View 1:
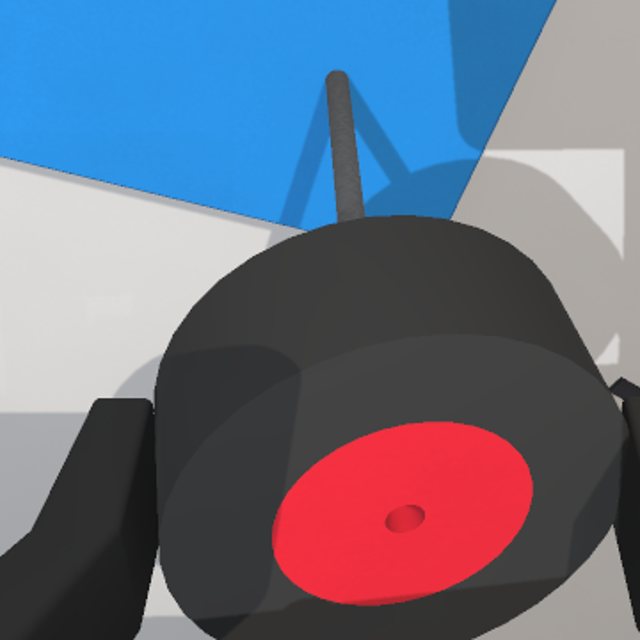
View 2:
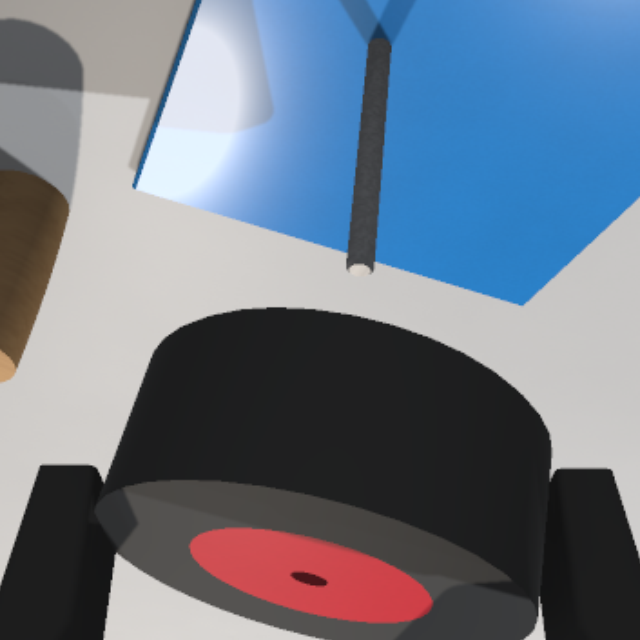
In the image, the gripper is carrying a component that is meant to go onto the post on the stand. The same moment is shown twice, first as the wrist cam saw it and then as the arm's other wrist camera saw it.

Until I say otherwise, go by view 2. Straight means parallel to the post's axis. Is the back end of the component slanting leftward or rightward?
It slants leftward.

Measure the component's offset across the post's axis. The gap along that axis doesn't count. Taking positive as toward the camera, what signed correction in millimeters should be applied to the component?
-2.8 mm

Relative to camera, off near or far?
Near

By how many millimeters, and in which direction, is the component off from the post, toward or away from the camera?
2.8 mm toward the camera
